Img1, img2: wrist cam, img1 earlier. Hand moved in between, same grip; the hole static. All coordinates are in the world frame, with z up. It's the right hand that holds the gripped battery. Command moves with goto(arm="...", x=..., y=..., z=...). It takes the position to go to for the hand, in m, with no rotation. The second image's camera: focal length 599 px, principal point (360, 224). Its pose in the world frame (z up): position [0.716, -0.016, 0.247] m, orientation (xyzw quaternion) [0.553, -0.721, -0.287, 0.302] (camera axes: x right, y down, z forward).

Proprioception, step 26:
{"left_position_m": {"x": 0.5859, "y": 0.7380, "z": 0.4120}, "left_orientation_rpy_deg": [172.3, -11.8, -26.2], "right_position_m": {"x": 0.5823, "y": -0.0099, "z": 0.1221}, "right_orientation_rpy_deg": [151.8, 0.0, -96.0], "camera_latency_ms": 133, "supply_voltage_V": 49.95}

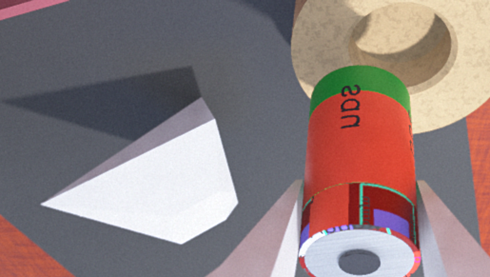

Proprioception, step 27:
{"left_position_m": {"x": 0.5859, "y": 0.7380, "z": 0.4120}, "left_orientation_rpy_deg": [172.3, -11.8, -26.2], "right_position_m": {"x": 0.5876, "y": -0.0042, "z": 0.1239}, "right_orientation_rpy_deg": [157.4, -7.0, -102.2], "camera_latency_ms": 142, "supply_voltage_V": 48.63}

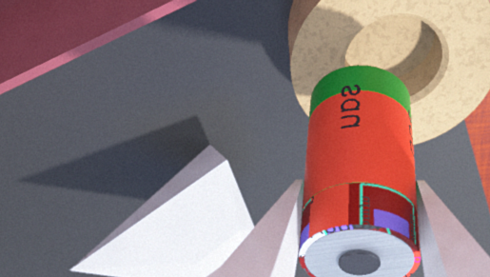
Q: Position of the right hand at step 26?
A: {"x": 0.5823, "y": -0.0099, "z": 0.1221}

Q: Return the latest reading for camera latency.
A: 142 ms
